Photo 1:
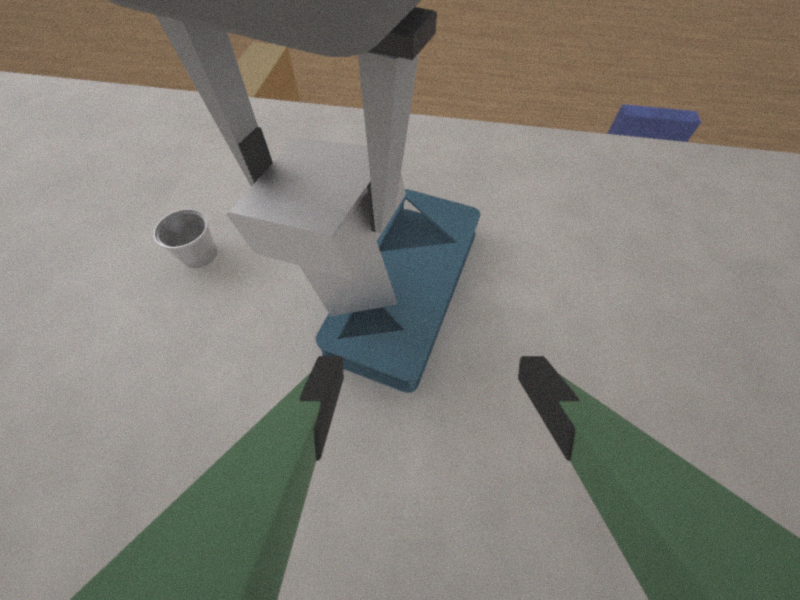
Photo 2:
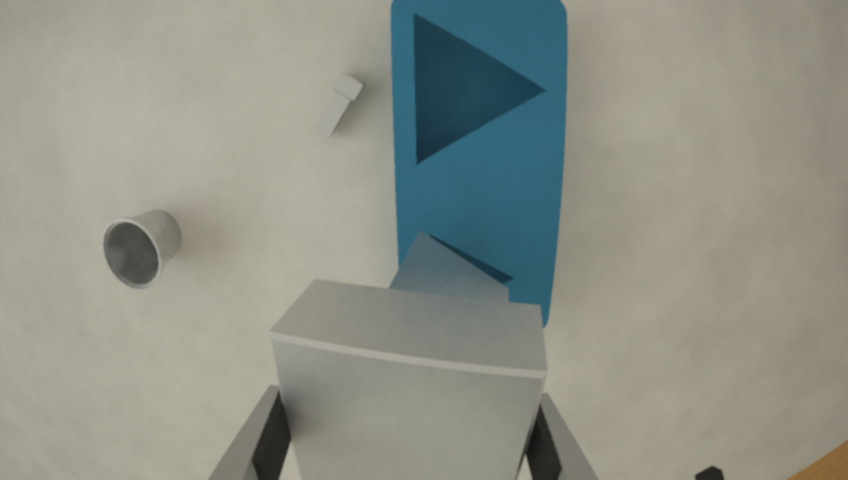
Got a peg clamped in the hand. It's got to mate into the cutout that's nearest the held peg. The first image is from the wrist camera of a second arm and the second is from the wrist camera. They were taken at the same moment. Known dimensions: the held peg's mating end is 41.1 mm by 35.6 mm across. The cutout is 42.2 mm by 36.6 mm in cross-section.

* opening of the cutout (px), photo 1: [369, 317]
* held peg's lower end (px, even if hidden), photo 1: [363, 295]
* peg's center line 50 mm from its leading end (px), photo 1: [338, 239]
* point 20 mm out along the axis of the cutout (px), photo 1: [366, 300]
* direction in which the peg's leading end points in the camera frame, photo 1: [0.18, 0.56, 0.81]
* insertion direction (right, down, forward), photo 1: [0.00, 0.52, 0.85]
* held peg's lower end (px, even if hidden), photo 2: [448, 280]
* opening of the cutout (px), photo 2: [459, 280]
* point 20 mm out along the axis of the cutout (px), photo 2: [463, 302]
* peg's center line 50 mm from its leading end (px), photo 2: [426, 357]
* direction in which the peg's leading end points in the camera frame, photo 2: [0.18, -0.34, 0.92]
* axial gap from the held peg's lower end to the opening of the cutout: 13.3 mm
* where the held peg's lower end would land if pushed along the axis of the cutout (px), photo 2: [446, 266]
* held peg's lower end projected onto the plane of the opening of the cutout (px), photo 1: [365, 306]
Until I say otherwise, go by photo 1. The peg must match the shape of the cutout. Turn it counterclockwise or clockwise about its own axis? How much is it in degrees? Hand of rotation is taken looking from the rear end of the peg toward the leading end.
counterclockwise, 3°
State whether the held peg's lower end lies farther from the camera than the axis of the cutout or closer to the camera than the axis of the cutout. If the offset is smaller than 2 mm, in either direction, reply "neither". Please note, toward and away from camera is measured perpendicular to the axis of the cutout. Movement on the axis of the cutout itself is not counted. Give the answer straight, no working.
farther
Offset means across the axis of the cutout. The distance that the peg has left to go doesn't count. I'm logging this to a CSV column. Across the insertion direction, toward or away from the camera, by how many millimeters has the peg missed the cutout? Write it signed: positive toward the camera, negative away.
-8.4
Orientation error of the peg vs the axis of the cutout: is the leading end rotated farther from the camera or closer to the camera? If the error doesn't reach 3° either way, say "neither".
closer
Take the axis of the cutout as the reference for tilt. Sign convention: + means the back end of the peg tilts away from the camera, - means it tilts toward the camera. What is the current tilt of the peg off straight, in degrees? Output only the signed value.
+5
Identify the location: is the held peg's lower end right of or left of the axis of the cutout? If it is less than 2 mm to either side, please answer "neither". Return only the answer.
neither
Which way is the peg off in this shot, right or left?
It's off to the left.
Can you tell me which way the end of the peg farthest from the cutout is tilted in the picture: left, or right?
Left
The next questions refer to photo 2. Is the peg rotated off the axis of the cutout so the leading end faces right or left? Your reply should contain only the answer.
right
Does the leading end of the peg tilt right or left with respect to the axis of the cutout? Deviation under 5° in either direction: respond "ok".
right
